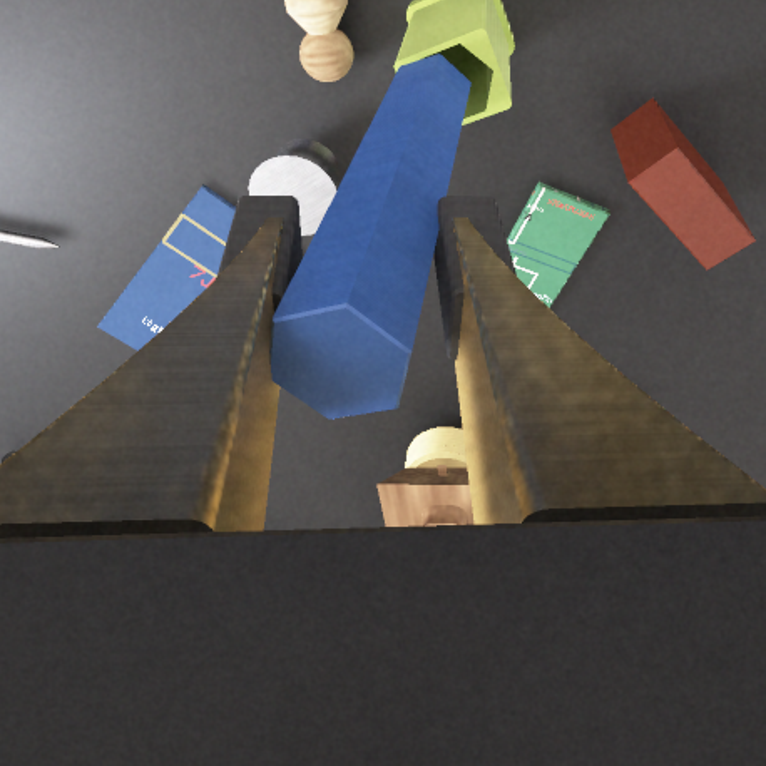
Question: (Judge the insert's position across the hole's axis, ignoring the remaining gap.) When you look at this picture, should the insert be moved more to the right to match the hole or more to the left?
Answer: right
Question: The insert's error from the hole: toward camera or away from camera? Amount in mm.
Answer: Away from camera, 3 mm.
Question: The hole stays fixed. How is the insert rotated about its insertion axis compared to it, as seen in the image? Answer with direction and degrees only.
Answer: clockwise 3 degrees
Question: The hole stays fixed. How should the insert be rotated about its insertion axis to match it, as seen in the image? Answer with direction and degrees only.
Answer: counterclockwise 3 degrees
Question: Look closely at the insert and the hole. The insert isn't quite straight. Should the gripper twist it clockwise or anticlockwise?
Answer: anticlockwise
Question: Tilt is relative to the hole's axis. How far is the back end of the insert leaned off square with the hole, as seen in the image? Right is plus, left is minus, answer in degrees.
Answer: -3°
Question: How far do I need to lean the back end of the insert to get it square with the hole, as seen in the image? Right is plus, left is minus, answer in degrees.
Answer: 3°
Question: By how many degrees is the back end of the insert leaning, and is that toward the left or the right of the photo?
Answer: 3°, toward the left.
